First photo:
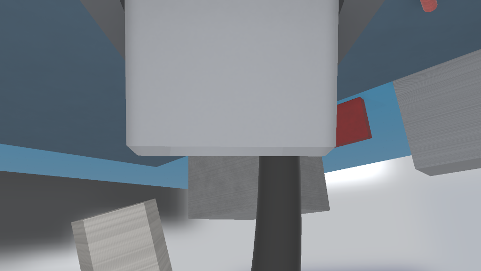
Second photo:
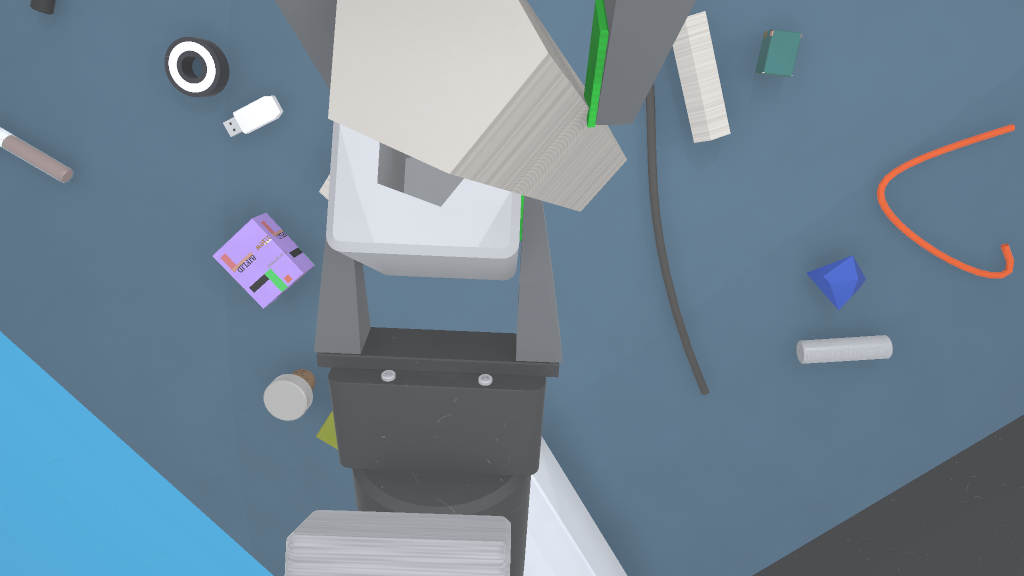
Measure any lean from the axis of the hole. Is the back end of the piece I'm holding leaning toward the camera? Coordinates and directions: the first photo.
Yes.
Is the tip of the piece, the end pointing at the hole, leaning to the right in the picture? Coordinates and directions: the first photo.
No
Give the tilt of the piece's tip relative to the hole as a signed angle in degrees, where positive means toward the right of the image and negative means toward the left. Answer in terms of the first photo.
-13°
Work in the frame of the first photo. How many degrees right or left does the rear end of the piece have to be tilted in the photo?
13° left.
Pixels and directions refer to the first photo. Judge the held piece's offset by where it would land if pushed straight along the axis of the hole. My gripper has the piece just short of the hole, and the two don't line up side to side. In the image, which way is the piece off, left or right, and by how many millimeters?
Left, 37.5 mm
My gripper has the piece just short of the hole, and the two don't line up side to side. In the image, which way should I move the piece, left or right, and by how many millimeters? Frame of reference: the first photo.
Right, 37.5 mm
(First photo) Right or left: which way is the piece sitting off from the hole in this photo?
left
